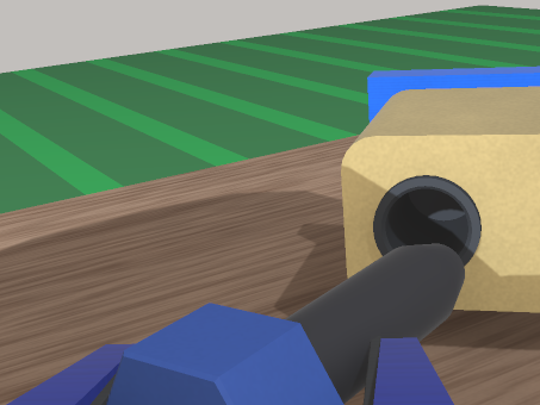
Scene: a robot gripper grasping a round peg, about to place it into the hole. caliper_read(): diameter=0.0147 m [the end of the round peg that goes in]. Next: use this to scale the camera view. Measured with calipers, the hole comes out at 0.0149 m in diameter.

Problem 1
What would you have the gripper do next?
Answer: Tilt the round peg's back end 19° right and 7° to the near side, pivoting on its leading end. Shift the round peg 5 mm left and 4 mm to the near side. Then guide it straight in.
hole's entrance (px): (426, 230)
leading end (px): (440, 269)
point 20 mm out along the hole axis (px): (409, 271)
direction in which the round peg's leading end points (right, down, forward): [0.56, -0.36, 0.74]
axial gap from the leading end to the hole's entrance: 7 mm
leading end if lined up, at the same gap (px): (420, 243)
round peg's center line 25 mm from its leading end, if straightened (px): (420, 331)
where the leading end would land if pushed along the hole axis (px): (444, 255)
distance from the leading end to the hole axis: 6 mm
